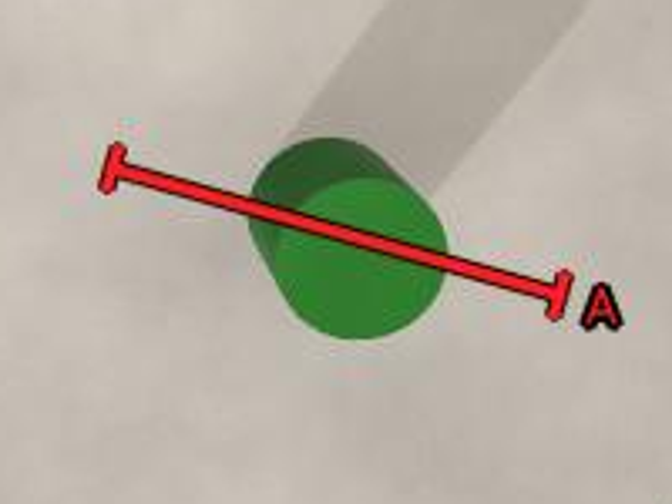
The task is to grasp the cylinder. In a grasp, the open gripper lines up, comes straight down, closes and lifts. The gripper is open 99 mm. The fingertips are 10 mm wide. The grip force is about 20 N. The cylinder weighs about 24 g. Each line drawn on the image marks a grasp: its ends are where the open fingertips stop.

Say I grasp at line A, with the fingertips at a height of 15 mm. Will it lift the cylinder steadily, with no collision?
Yes
